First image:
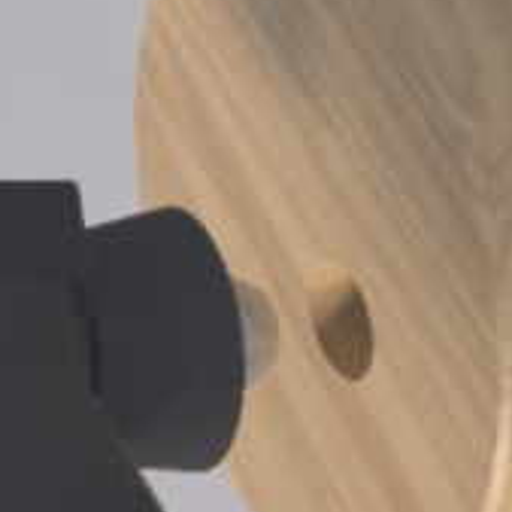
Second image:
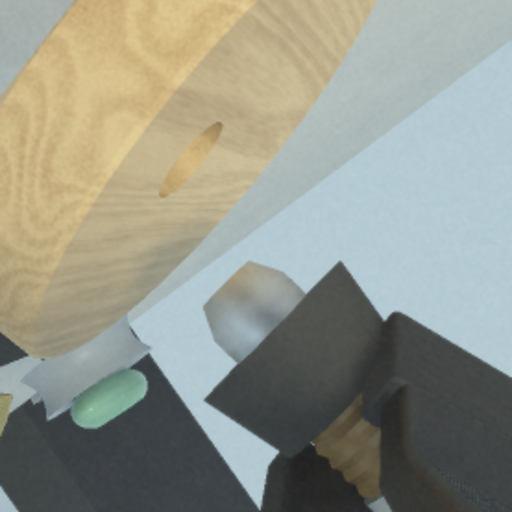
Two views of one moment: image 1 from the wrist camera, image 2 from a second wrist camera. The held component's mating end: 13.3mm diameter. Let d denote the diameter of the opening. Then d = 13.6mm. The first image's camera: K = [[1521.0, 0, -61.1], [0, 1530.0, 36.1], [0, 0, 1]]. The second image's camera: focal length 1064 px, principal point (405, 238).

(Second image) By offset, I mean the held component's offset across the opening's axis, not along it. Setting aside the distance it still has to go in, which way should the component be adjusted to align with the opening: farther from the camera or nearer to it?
Farther
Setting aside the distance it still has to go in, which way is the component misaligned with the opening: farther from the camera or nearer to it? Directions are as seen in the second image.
Nearer
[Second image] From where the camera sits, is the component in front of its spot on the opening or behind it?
in front
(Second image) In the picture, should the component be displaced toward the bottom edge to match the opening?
No
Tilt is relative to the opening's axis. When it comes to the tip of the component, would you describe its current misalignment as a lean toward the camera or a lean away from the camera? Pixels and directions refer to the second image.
Toward
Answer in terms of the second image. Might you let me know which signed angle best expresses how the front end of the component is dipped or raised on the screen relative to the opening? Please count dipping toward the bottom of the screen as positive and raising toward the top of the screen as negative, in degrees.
-6°
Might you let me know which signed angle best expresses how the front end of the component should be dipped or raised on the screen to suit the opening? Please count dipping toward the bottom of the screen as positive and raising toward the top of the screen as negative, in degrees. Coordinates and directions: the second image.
+6°
